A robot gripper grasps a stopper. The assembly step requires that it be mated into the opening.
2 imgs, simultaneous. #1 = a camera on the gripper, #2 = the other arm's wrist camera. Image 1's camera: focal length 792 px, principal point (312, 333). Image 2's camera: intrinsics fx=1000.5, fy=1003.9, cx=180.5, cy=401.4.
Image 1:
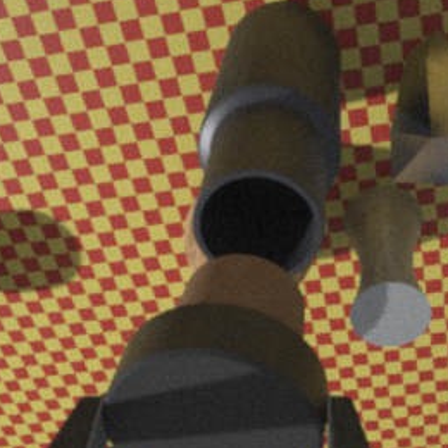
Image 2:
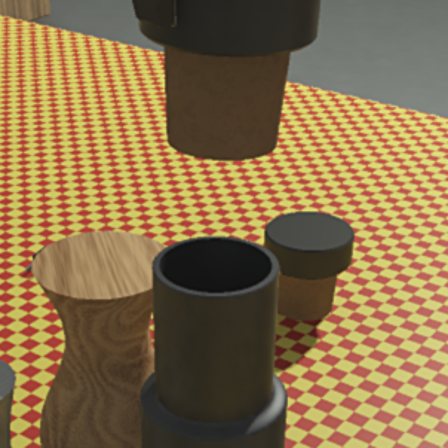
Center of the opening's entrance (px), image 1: (257, 229)
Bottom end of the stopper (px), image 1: (244, 305)
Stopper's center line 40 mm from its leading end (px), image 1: (216, 420)
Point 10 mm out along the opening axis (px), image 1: (255, 248)
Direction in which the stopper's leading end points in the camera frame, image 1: [0.08, -0.63, 0.77]
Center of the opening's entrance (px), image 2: (215, 264)
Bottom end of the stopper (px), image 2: (221, 141)
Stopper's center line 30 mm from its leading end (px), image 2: (228, 27)
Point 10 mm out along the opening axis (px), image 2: (215, 234)
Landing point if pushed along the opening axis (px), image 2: (219, 266)
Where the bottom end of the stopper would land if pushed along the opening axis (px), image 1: (257, 224)
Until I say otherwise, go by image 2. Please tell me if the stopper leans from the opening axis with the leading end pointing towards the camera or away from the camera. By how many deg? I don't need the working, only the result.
Towards, 2°
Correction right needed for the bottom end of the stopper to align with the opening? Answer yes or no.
No
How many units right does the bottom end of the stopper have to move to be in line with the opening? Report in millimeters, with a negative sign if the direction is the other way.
-1.3
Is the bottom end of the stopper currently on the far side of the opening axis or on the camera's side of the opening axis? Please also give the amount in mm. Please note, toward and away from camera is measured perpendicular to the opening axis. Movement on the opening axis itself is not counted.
Camera's side, 1.1 mm
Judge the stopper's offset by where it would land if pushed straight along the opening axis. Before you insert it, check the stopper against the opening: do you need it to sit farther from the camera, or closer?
Farther
